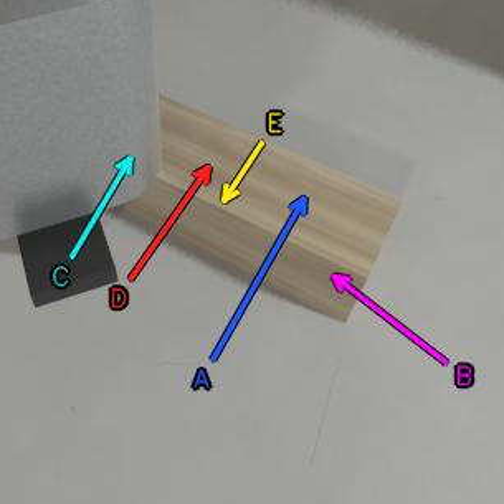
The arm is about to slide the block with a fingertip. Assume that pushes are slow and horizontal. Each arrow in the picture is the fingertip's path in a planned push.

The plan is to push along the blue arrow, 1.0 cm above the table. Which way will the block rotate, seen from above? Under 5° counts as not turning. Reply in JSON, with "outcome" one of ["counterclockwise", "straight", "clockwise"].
{"outcome": "counterclockwise"}
